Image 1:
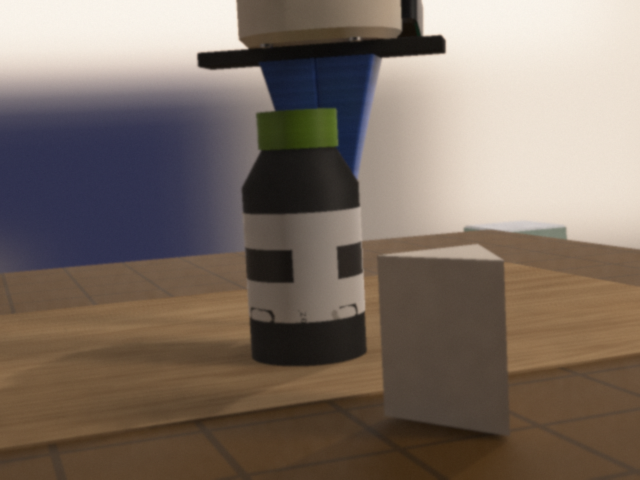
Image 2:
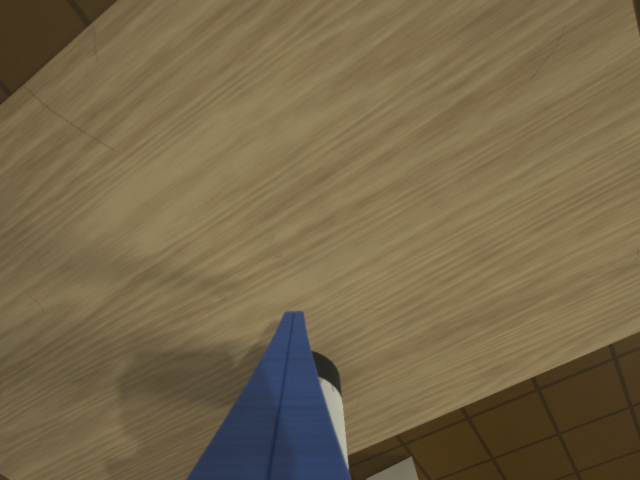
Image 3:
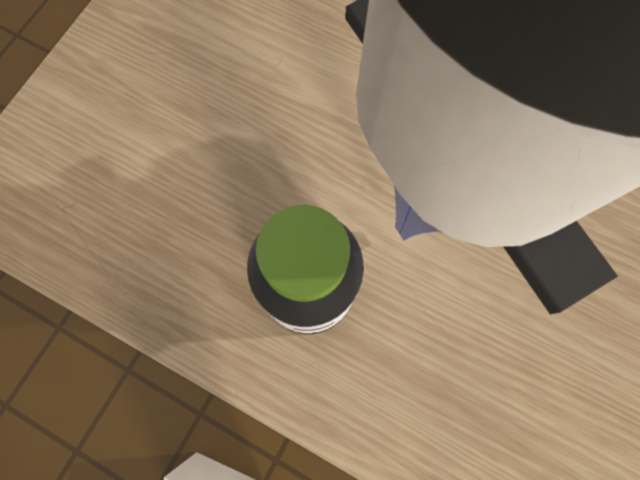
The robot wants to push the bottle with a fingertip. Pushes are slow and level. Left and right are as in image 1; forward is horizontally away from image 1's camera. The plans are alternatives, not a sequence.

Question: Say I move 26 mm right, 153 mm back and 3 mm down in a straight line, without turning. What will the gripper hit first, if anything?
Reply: The bottle

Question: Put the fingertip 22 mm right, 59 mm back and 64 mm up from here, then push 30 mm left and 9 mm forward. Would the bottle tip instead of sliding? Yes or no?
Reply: Yes

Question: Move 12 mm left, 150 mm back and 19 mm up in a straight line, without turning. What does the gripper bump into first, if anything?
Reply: The bottle
